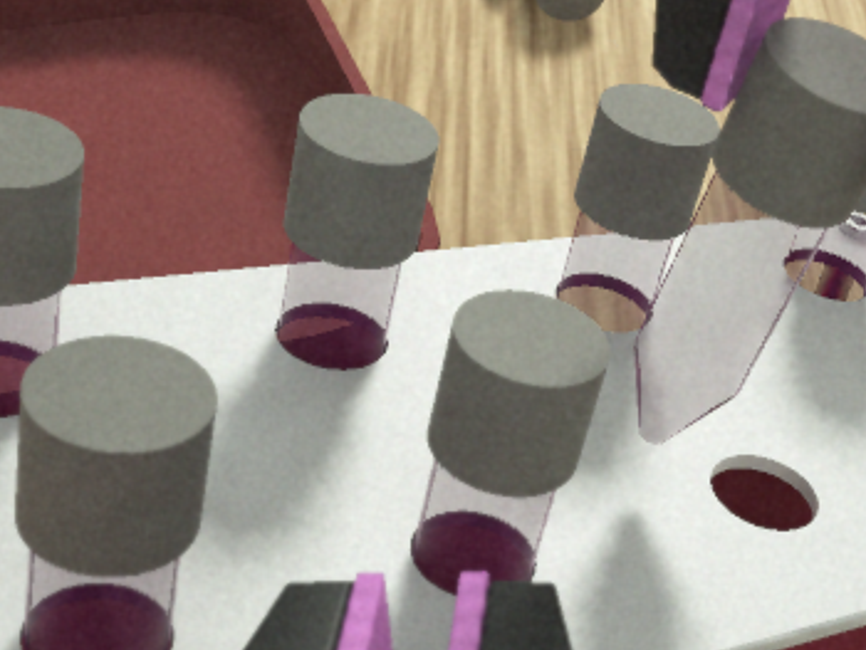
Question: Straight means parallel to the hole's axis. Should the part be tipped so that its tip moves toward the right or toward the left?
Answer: Its tip should move toward the right.
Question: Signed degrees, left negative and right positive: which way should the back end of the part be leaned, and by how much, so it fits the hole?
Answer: -6.7°
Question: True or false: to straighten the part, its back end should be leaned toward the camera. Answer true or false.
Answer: false
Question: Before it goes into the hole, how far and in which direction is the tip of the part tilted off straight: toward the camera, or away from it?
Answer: 4.1° away from the camera
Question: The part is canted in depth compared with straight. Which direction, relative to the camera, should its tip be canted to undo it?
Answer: Toward the camera
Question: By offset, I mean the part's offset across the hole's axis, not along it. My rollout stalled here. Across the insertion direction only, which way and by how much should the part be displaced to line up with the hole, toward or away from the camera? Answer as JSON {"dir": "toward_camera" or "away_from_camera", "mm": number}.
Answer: {"dir": "away_from_camera", "mm": 6}
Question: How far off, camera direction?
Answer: 6 mm too close to the camera.
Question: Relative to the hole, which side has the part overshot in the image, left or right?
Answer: Left
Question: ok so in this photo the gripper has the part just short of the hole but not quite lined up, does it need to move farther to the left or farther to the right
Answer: farther to the right
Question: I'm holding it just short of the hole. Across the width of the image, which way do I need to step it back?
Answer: To the right.
